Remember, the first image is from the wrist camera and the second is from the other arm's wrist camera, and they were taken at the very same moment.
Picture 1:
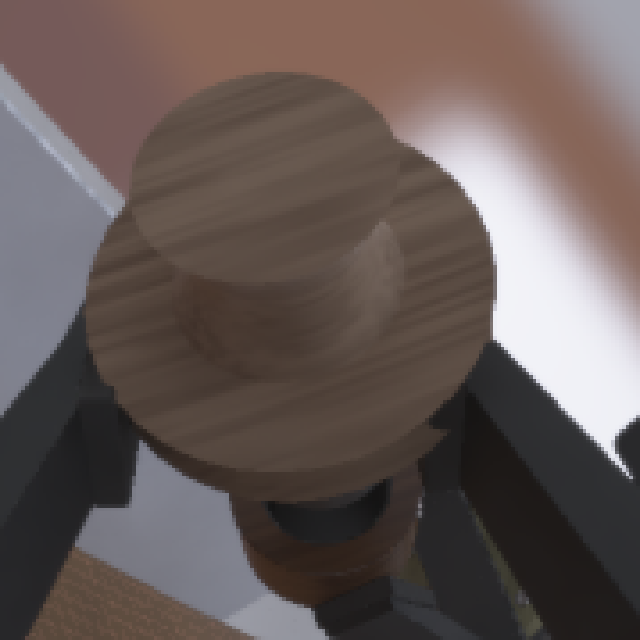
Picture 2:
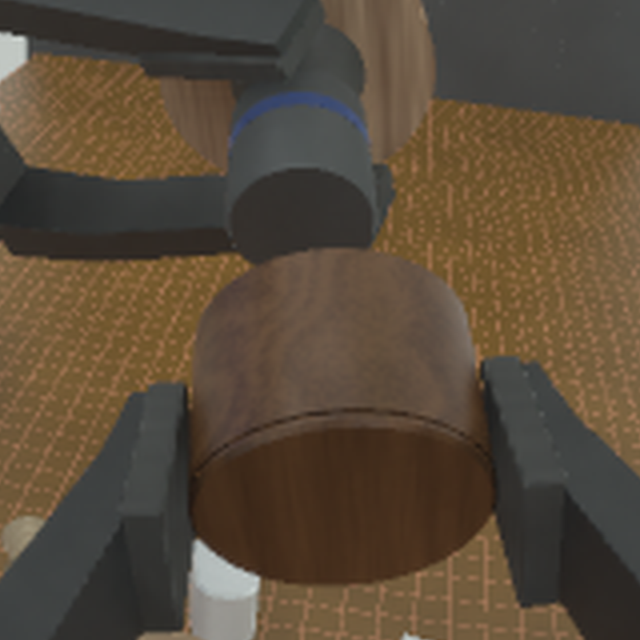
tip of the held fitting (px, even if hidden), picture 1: (324, 446)
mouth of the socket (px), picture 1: (325, 482)
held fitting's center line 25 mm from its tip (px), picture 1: (311, 387)
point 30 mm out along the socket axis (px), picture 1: (322, 425)
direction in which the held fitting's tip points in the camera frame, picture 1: [0.19, 0.66, 0.73]
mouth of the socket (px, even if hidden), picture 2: (331, 345)
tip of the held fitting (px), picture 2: (301, 226)
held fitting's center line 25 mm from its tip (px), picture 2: (299, 142)
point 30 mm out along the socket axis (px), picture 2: (321, 214)
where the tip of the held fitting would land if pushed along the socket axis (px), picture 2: (309, 351)
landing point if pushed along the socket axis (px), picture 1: (327, 498)
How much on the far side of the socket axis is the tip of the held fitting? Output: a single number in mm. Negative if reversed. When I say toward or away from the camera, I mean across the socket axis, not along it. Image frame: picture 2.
1.0
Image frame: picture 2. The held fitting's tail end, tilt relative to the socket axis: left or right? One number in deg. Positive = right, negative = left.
1
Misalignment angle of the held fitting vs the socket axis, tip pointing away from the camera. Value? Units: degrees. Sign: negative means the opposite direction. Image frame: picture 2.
-3
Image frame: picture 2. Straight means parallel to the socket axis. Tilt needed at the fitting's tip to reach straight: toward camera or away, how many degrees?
Away, 3°
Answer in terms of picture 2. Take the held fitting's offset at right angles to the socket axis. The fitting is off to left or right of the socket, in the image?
Left
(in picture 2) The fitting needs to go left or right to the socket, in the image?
Right
